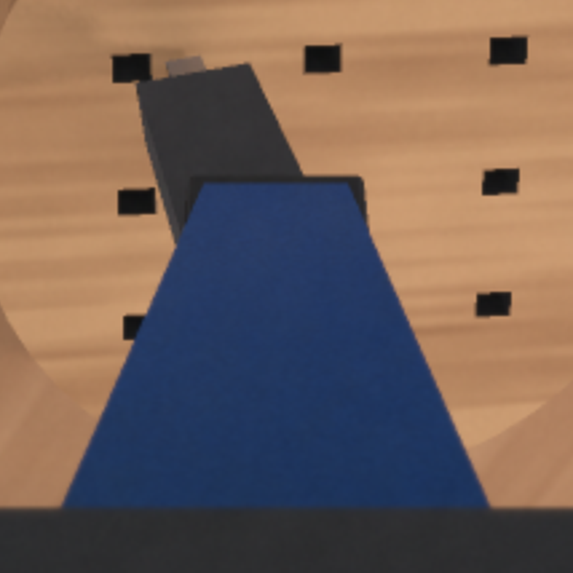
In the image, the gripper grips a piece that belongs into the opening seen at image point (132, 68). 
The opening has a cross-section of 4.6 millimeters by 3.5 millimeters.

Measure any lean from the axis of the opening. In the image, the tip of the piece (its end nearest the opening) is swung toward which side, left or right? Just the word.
left
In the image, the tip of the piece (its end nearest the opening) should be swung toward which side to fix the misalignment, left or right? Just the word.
right
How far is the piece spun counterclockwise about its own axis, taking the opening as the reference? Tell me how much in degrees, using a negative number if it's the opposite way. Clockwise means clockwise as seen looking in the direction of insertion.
7.1
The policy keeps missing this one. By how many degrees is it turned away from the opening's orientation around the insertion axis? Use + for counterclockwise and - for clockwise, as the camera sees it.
7.1°
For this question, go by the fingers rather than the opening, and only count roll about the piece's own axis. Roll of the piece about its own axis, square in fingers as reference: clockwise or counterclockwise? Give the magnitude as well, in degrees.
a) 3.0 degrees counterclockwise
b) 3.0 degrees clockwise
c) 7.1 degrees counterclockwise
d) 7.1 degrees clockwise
c
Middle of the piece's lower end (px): (184, 70)
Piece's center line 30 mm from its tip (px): (221, 165)
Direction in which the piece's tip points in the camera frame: [-0.17, -0.43, 0.89]
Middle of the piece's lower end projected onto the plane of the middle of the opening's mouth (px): (183, 65)
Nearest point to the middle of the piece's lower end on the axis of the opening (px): (132, 72)
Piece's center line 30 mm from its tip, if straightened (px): (211, 172)
